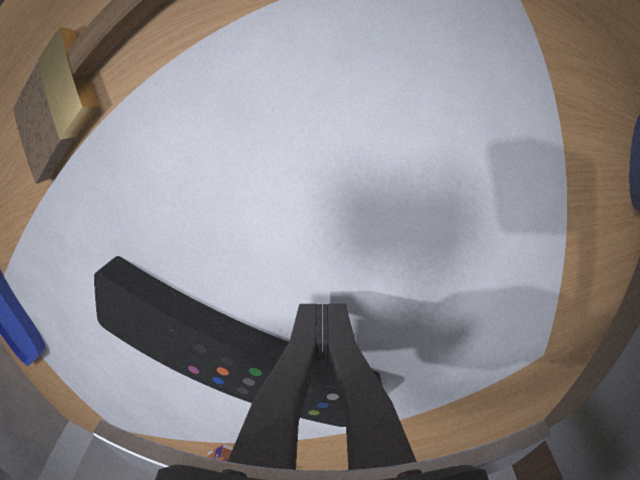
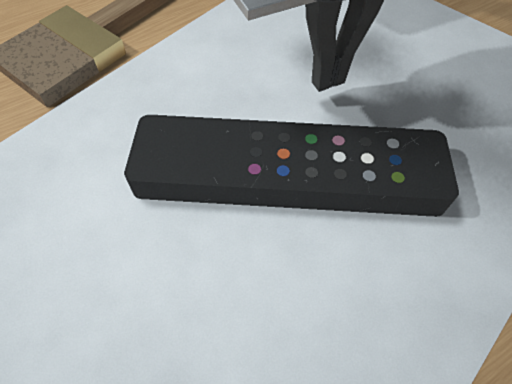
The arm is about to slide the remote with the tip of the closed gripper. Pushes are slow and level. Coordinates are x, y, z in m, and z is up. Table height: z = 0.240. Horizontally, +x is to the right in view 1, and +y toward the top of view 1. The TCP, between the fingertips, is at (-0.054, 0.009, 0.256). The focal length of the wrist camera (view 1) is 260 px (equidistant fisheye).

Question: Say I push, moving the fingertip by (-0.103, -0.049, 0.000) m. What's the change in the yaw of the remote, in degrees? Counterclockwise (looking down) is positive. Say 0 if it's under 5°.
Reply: 30

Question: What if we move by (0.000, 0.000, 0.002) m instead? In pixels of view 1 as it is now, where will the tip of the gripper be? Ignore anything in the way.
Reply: (322, 316)

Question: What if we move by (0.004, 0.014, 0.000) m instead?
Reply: (332, 287)

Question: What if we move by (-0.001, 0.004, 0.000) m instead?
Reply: (320, 305)

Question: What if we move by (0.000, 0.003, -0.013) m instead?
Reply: (322, 289)

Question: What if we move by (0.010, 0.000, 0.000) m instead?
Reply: (344, 312)
